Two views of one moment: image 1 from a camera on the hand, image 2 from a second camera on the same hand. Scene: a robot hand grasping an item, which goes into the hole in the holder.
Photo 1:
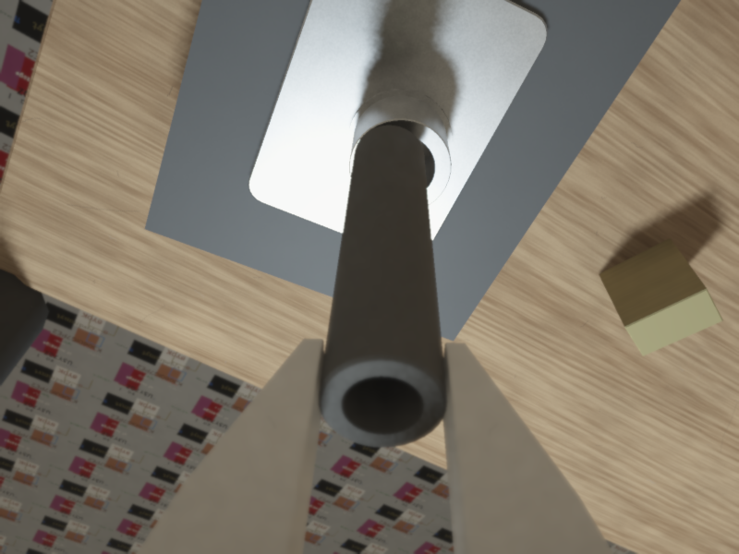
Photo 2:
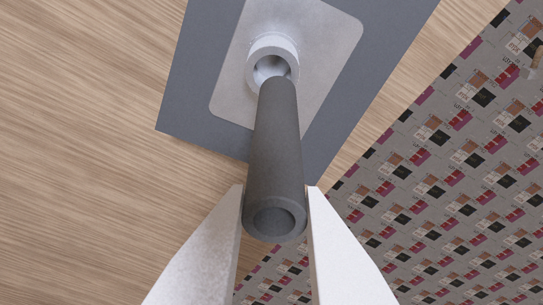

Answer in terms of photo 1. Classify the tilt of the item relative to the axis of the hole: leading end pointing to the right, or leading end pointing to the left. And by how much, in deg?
0°
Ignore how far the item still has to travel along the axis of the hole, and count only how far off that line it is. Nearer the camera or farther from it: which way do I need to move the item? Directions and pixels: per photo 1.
Farther from it.
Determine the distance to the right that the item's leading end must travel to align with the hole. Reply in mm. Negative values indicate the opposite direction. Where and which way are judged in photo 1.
+4
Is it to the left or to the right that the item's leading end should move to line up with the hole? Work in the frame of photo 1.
right
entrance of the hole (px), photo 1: [400, 168]
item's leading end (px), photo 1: [389, 159]
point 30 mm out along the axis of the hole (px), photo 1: [400, 209]
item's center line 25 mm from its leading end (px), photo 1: [388, 193]
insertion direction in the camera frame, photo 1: [0.03, -0.56, 0.83]
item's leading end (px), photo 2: [277, 93]
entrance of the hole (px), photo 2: [272, 73]
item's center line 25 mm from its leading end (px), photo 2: [277, 111]
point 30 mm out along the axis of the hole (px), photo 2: [270, 92]
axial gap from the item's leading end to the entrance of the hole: 11 mm
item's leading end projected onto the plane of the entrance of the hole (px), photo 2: [277, 86]
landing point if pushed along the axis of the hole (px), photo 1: [389, 145]
